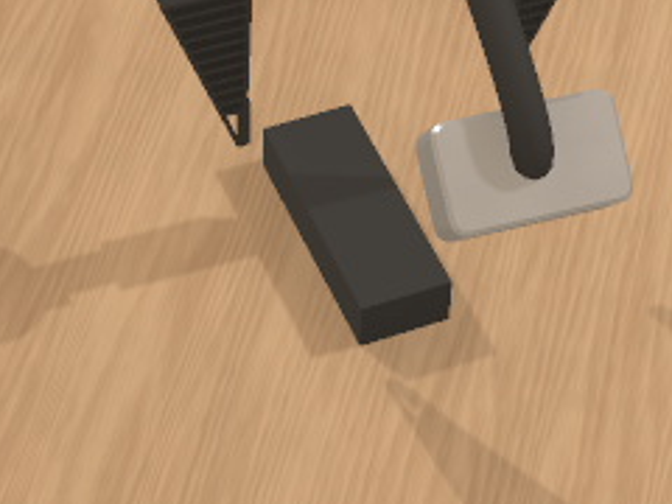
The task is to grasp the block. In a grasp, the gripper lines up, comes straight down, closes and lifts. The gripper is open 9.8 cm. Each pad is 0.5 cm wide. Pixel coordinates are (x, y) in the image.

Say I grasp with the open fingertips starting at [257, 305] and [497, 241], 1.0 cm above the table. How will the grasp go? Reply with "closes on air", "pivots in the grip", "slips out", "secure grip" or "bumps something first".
secure grip
